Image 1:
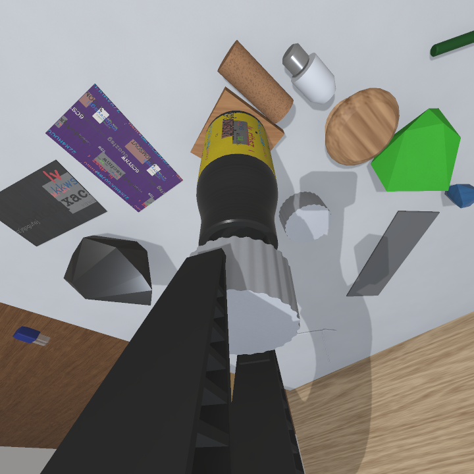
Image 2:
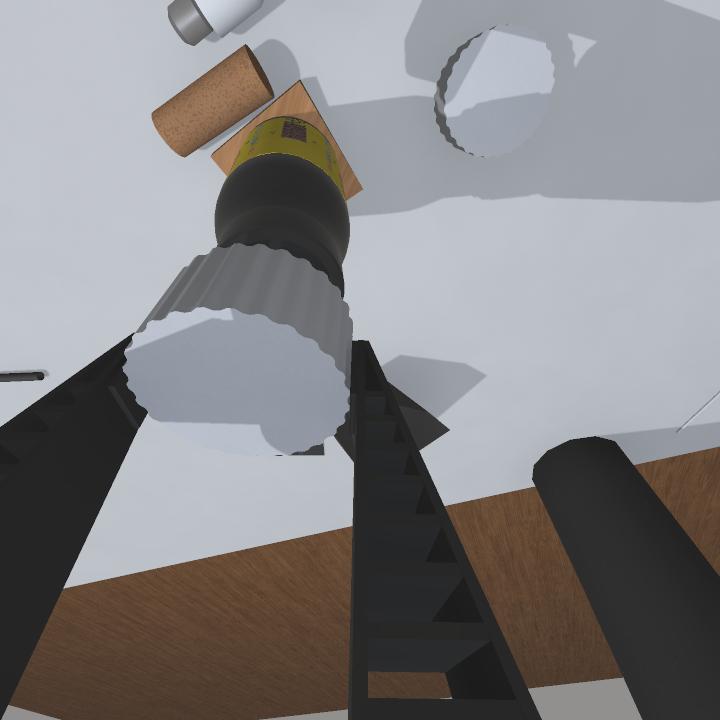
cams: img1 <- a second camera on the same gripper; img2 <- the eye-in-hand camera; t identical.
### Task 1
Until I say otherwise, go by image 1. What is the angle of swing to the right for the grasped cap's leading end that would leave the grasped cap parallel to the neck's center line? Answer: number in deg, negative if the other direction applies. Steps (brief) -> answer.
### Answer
Leading end at (237, 275)
20 mm back along its center line: (235, 318)
If it were straight, that would be at (237, 321)
The difference has a component of 2.0 px to the left
At about 2.72 px/mm, that's 2.0 / 2.72 = 0.7 mm
Its rear end leans asin(0.7 / 20) = 2° that way, so its leading end points to the right
=> -2
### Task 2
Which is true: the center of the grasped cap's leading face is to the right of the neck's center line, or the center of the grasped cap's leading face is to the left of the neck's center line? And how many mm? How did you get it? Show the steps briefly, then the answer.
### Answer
Leading end at (237, 275), neck at (238, 249)
Gap along the axis ≈ 16.7 mm
Pushed straight on, it lands at (236, 245)
Its miss has a component of 1.5 px to the left
Scale that way ≈ 2.09 px/mm
Offset = 1.5 / 2.09 = 0.7 mm
=> 0.7 mm left
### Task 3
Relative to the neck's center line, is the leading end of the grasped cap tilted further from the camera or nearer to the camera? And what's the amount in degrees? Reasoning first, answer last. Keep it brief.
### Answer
Leading end at (237, 275)
20 mm back along its center line: (235, 318)
If it were straight, that would be at (237, 321)
The difference has a component of 2.5 px nearer to the camera
At about 1.14 px/mm, that's 2.5 / 1.14 = 2.2 mm
Its rear end leans asin(2.2 / 20) = 6° that way, so its leading end points further from the camera
=> 6 degrees further
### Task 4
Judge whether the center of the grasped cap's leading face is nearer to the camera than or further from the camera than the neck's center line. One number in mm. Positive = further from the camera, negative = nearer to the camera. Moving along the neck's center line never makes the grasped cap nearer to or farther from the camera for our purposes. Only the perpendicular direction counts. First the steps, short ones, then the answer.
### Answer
Image 1: leading end at (237, 275), neck at (238, 249)
Image 2: leading end at (264, 327), neck at (278, 291)
Let g be the gap along the axis, d the offset away from image 1's camera, and s the offset to the right in image 1
s ≈ -0.7 mm
In image 1 it looks 11.4 mm out along the axis: 0.77 g + 0.64 d = 11.4
In image 2 it looks -2.5 mm across the axis (right is positive): 0.99 d + 0.17 s = -2.5
Solving: g = 16.8 mm, d = -2.4 mm
=> -2.4
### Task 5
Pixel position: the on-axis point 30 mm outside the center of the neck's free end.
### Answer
(239, 307)
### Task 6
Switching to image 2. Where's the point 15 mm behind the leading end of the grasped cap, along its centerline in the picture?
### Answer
(251, 368)
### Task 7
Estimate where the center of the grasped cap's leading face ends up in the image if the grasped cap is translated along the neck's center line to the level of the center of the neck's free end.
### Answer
(269, 291)
